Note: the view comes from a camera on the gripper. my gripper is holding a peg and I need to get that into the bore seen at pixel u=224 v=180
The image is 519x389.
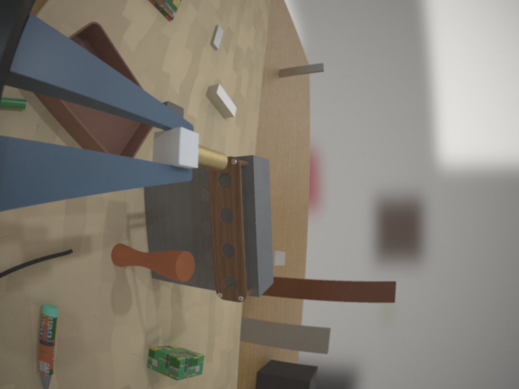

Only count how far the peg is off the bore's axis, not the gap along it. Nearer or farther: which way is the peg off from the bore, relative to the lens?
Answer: Nearer
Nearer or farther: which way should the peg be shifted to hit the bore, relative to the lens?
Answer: Farther
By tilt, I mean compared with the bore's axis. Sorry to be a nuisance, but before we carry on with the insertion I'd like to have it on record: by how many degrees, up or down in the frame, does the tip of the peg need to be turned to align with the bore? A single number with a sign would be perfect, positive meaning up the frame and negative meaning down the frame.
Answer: +3°
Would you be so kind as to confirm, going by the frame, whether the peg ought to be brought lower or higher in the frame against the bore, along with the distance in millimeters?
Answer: Lower, 15 mm
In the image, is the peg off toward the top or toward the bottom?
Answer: Top
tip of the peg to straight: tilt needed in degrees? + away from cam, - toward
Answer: -2°
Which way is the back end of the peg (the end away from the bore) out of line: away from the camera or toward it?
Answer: Toward it
